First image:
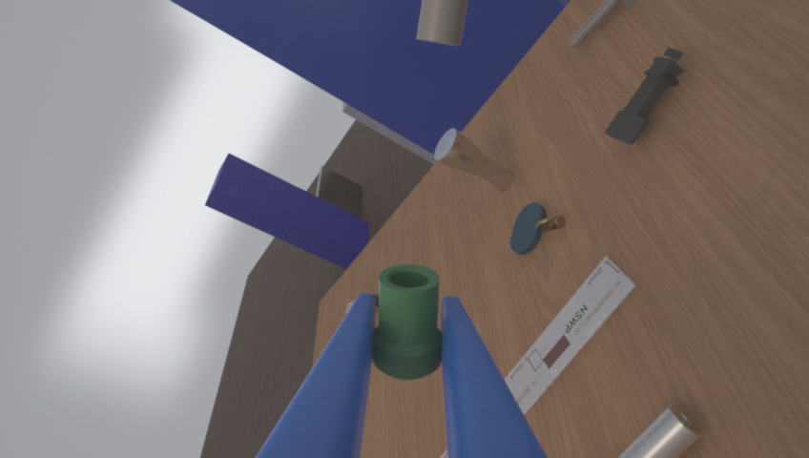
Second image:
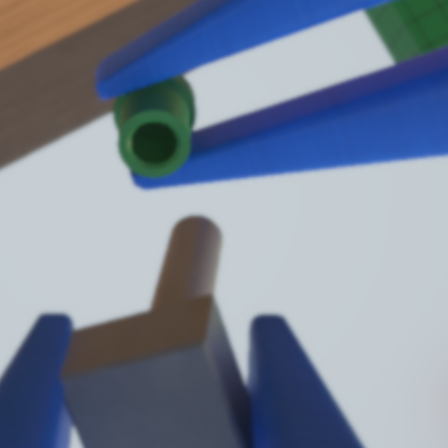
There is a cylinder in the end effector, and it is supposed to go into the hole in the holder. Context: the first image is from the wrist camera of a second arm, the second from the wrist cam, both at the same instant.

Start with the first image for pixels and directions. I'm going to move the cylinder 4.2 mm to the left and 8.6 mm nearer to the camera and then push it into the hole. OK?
No. That move goes the wrong way. Swing the cylinder's rear end 7.1° to the left and 4.2° nearer to the camera, pivoting on its leading end. Move the cylinder 4.2 mm to the left and 8.6 mm further from the camera. Then push it straight in.
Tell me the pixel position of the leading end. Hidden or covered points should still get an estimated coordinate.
[438, 42]
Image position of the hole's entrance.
[409, 277]
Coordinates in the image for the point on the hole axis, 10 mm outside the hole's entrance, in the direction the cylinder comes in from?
[410, 237]
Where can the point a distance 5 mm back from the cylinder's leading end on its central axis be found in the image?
[443, 13]
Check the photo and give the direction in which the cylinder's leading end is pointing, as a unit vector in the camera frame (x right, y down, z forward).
[-0.15, 0.94, 0.30]
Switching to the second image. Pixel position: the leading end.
[196, 239]
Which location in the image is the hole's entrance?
[154, 144]
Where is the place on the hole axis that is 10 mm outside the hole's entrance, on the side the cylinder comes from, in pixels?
[153, 165]
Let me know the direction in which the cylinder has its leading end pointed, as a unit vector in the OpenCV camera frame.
[0.13, -0.33, 0.93]
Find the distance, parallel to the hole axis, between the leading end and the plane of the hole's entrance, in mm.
52.5 mm
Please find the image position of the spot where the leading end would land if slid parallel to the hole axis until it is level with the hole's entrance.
[189, 112]
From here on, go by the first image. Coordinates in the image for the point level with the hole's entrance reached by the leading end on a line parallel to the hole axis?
[427, 295]
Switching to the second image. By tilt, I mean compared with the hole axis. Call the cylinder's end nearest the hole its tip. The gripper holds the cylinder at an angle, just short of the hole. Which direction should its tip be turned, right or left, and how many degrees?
Left, 6.1 degrees
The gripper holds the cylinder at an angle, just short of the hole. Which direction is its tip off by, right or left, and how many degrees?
Right, 6.1 degrees
